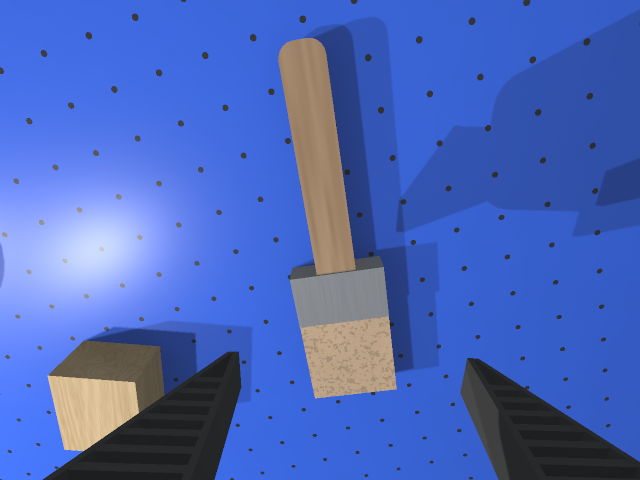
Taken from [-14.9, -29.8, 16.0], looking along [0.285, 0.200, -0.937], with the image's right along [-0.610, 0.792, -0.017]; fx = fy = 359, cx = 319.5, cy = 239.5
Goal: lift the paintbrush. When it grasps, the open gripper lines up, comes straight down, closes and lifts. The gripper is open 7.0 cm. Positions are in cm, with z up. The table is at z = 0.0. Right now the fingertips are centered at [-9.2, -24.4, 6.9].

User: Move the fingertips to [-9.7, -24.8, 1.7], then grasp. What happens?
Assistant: The fingers miss it, and close on air.
